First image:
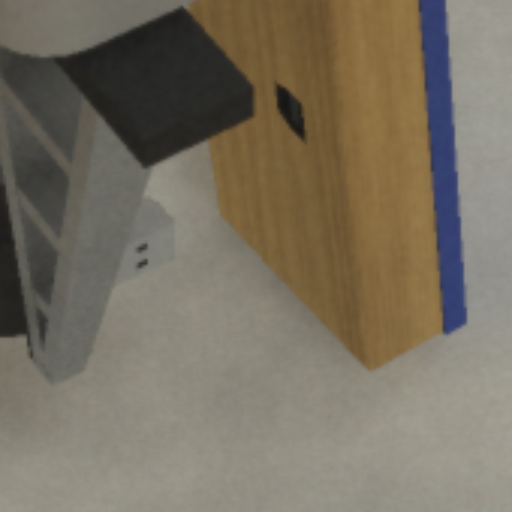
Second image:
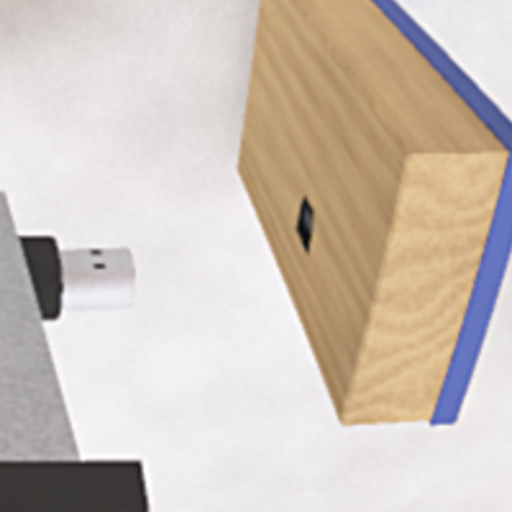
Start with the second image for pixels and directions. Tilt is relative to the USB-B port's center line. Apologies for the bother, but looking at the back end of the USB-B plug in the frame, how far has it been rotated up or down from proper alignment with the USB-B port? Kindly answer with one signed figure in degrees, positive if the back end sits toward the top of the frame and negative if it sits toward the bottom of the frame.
-3°

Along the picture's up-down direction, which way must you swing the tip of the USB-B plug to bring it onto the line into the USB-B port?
Downward

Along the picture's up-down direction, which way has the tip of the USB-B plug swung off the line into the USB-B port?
Upward

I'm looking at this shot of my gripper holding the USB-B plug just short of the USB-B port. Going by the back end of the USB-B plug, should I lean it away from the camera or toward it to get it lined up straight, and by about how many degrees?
Away from the camera, 4°

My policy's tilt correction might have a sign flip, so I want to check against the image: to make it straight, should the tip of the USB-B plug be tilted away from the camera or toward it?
The tip should be tilted toward the camera.

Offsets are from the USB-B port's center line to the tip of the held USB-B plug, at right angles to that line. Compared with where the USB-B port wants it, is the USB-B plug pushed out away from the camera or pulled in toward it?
Pushed out

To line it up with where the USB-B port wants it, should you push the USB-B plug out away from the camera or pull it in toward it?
Pull in

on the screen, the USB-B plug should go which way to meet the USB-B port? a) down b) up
b

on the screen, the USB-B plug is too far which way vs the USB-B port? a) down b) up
a
